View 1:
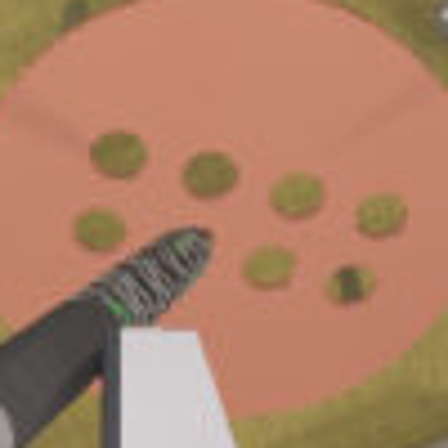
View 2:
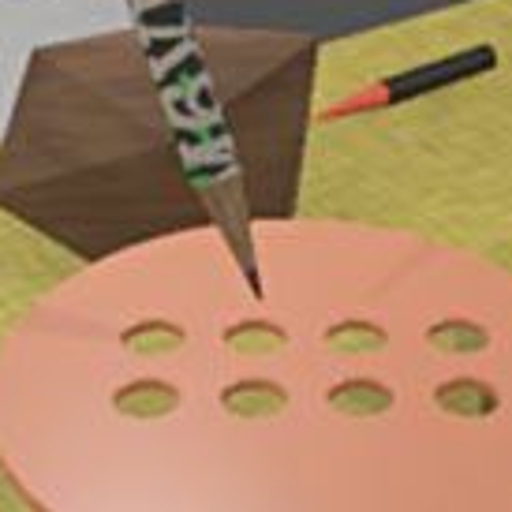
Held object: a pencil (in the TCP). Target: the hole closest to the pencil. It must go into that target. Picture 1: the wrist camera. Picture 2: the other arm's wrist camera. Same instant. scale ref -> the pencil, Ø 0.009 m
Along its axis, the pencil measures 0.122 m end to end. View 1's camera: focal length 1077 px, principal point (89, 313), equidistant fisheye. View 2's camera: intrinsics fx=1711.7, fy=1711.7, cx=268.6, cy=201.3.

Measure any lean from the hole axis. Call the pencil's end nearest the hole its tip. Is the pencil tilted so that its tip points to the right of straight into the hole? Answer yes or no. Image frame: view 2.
yes
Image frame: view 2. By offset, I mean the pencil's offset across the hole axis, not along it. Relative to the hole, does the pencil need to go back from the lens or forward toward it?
Back from the lens, 5.0 mm.
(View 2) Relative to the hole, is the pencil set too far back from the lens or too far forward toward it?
Too far forward toward the lens, 5.0 mm.
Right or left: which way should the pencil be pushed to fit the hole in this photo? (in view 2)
It should be pushed to the left.
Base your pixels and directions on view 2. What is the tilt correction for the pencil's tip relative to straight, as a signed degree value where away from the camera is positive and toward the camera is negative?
+21.5°
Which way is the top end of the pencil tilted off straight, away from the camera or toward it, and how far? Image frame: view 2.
Away from the camera, 21.5 degrees
